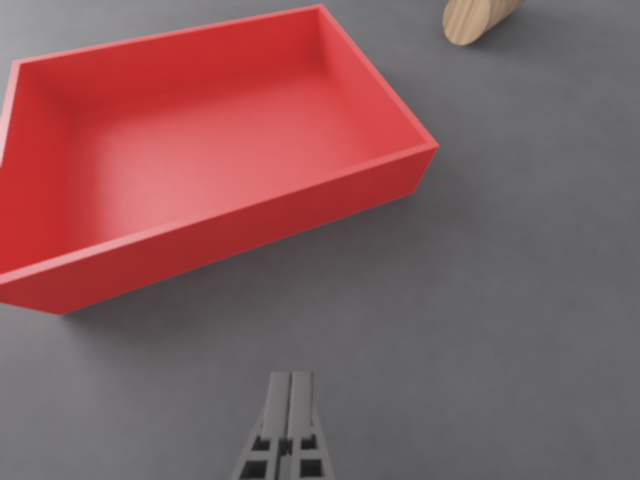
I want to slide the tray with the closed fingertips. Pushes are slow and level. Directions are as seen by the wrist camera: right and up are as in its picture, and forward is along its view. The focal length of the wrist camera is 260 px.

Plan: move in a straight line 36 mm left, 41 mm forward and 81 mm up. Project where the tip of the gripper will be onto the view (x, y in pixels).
(230, 180)

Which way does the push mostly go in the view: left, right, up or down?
up

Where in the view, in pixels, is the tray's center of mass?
(221, 138)

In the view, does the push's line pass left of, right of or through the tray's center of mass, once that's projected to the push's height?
Through it

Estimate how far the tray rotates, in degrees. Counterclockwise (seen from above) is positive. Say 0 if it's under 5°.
0

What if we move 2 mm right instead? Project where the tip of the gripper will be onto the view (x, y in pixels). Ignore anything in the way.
(298, 379)

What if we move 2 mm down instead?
(292, 385)
